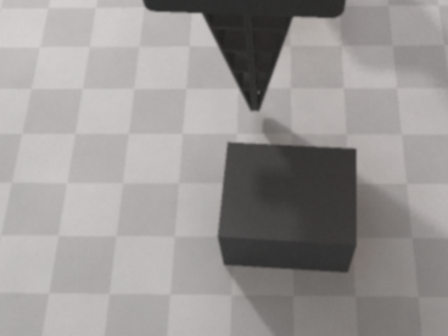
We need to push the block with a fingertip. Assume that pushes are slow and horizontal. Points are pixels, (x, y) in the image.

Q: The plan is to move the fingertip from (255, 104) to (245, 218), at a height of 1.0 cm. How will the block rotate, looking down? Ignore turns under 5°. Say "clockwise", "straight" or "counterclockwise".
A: counterclockwise
